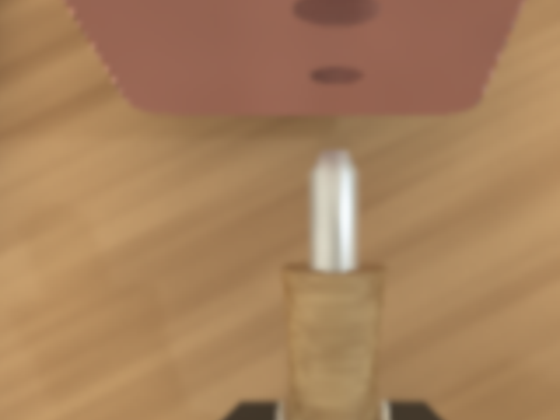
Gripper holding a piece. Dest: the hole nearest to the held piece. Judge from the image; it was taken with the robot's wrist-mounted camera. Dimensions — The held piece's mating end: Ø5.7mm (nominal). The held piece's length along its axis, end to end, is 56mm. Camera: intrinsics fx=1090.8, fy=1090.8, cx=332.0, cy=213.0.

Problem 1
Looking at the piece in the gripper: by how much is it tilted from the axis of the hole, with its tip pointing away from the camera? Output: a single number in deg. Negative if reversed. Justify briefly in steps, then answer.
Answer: If it were straight, the piece would be seen about 75° from end-on
It's seen about 92° from end-on
Its tail end leans 92 - 75 = 17° away from the camera, so its tip points towards the camera
=> -17
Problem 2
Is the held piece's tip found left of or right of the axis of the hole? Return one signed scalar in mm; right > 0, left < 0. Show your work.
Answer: Tip at (334, 150), hole at (336, 75)
Gap along the axis ≈ 9.5 mm
Pushed straight in, it lands at (334, 72)
Its miss has a component of 1.4 px left
Scale that way ≈ 8.53 px/mm
Offset = 1.4 / 8.53 = 0.2 mm
=> -0.2
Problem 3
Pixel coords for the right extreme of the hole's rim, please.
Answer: (363, 75)
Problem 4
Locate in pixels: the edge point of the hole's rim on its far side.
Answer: (336, 84)
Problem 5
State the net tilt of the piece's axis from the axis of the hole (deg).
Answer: 17 deg
